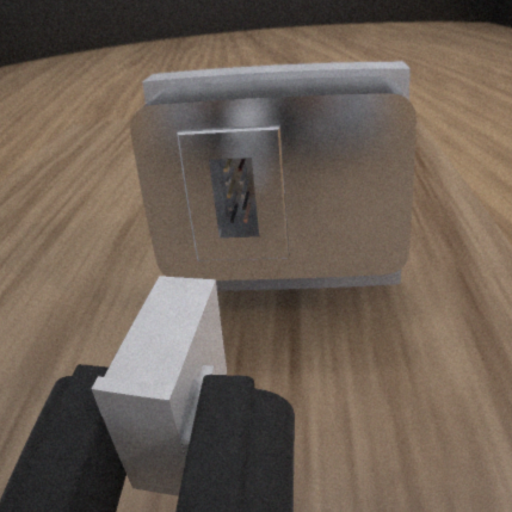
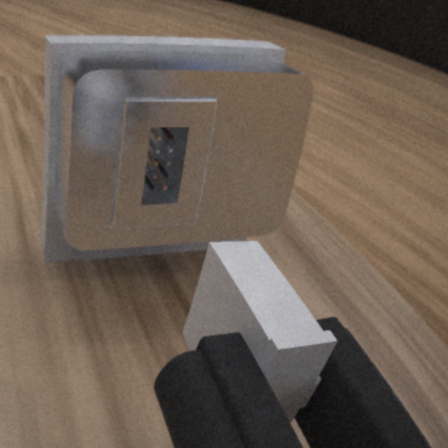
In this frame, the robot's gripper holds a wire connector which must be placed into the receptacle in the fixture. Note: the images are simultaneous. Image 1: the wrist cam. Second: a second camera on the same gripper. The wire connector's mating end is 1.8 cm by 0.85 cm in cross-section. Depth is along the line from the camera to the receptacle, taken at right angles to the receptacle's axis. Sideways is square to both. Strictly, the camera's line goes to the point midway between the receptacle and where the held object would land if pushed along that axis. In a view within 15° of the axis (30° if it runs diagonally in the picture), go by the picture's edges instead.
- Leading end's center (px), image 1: (195, 325)
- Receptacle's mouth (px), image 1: (234, 199)
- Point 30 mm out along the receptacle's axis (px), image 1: (210, 284)
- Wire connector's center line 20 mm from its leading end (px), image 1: (157, 423)
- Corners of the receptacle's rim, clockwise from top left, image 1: (208, 159), (251, 157), (259, 236), (219, 238)
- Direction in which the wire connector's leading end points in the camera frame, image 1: [0.04, -0.40, 0.92]
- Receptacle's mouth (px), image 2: (165, 167)
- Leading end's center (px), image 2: (218, 288)
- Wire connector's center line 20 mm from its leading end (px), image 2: (267, 377)
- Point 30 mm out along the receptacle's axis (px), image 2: (224, 247)
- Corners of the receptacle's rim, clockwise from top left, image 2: (150, 127), (189, 126), (177, 203), (140, 205)
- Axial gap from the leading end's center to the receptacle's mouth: 3.50 cm
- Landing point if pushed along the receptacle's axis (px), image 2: (152, 185)
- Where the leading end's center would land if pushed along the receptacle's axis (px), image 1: (226, 218)

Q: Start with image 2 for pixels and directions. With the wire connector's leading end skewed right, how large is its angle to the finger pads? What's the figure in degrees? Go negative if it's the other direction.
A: 3

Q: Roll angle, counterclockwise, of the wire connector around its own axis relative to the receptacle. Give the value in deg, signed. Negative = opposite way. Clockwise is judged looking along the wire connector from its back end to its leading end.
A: -3

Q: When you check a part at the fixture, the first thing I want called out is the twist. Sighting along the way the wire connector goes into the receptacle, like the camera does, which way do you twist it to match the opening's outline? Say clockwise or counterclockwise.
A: counterclockwise

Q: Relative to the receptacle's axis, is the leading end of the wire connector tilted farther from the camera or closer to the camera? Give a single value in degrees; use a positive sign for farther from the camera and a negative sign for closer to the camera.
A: 4

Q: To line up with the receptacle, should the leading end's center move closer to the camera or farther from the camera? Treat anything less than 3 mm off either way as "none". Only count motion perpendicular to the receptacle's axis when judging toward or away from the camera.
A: none

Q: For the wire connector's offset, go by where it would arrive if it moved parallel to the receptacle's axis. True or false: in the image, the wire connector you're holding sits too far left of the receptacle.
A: True

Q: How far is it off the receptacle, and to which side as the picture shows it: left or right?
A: 4.5 mm to the left
